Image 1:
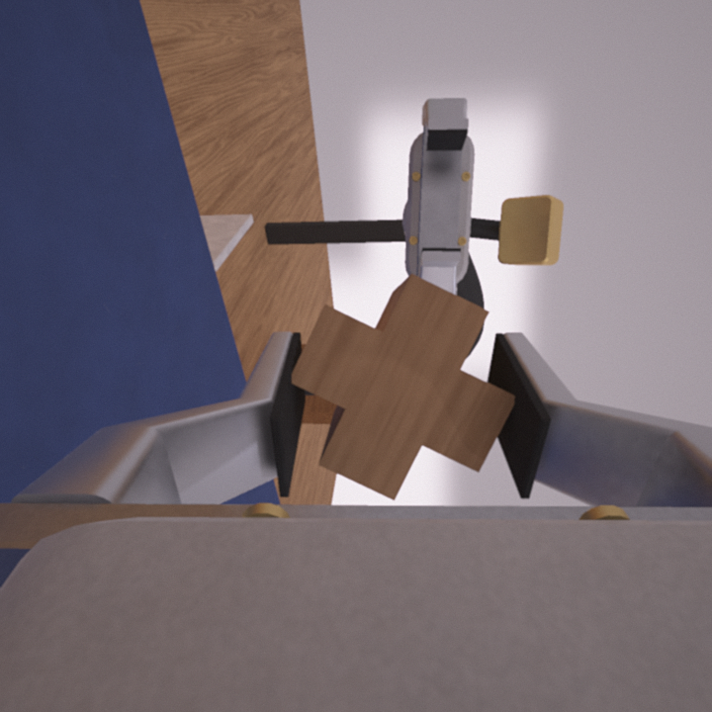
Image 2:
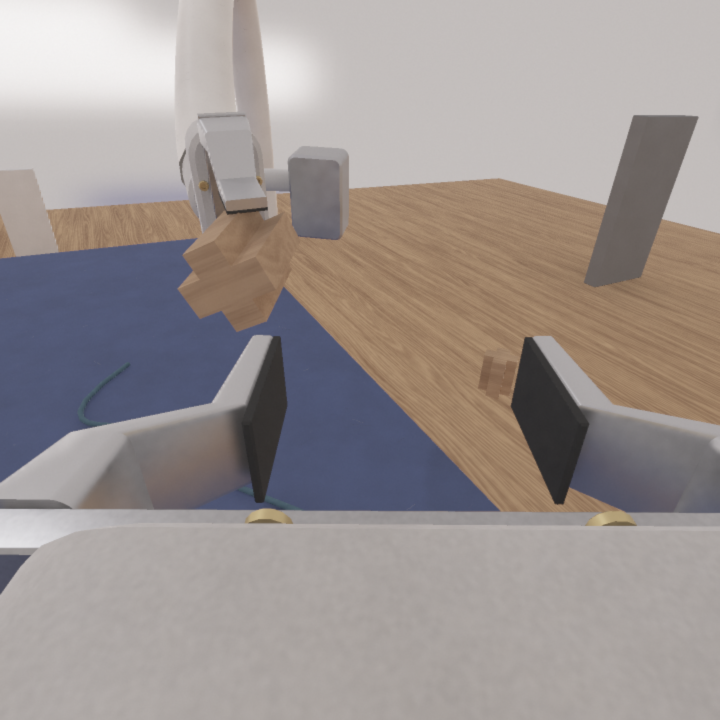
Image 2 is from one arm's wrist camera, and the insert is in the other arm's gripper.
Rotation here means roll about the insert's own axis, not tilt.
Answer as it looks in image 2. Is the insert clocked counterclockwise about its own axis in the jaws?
yes
